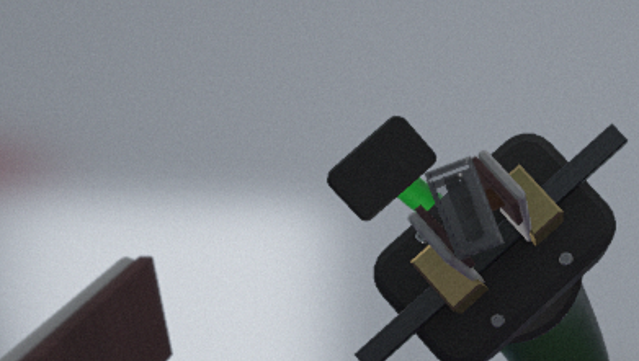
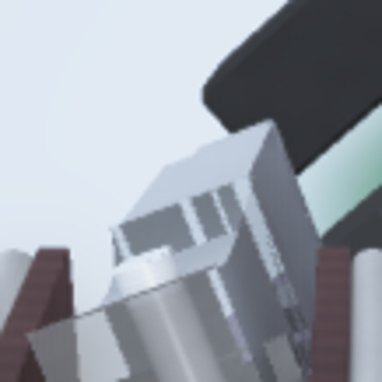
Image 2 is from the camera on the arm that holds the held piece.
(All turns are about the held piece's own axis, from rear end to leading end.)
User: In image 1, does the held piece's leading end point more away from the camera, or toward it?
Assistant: Toward

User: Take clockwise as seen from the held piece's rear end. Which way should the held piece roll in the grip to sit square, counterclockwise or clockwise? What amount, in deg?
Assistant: 21 deg clockwise

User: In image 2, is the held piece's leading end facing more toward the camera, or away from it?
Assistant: Away
